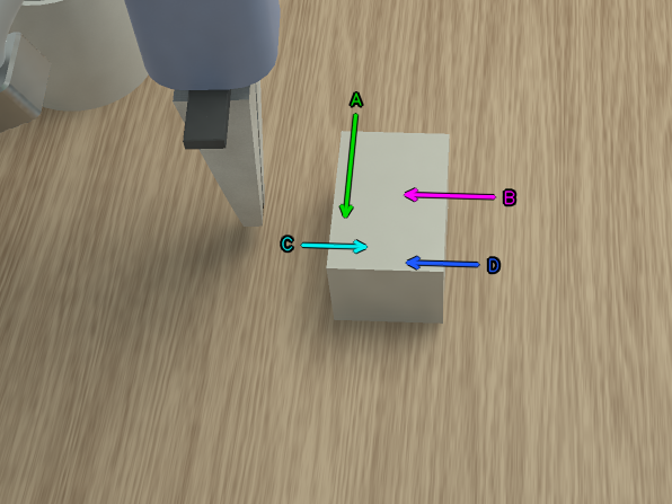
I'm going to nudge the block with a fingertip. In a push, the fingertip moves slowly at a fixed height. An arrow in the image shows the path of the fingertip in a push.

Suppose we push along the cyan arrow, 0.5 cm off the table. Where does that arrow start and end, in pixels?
From (303, 245) to (364, 246)

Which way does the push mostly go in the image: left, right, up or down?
right

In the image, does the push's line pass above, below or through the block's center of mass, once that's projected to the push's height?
Through it

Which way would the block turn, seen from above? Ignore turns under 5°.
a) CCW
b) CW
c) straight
c
